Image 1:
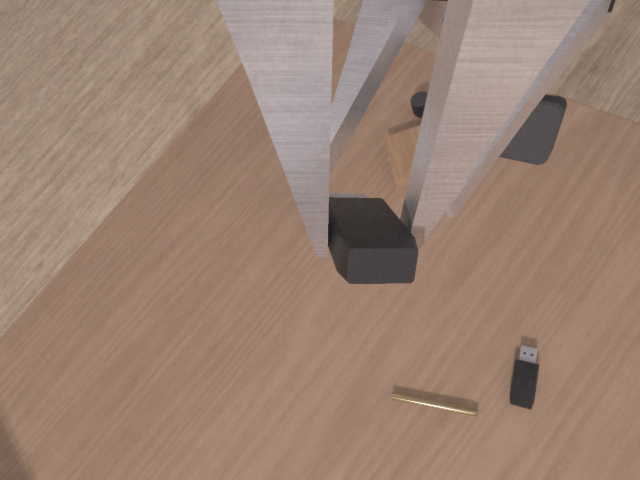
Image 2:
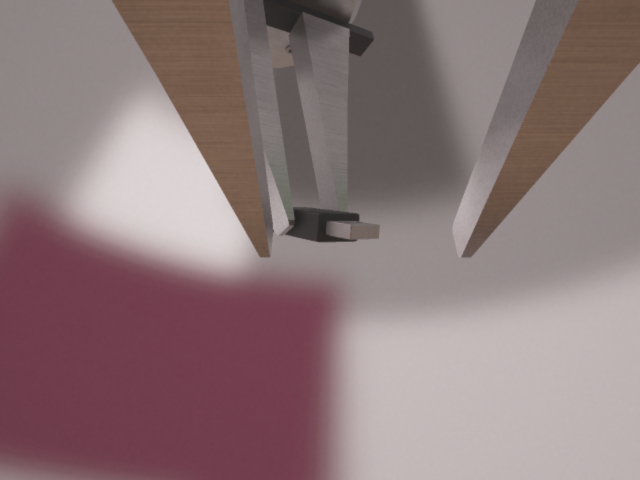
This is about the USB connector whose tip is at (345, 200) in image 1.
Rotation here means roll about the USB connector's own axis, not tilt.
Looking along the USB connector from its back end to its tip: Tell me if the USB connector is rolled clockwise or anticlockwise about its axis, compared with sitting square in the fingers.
Clockwise
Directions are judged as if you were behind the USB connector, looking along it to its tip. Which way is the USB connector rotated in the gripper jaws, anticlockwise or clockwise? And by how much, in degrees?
Clockwise, 3 deg
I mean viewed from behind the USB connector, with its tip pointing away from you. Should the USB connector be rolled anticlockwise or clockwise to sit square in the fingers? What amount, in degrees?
Anticlockwise, 3 deg
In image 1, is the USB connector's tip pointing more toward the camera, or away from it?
Away
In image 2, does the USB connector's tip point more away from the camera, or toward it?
Toward
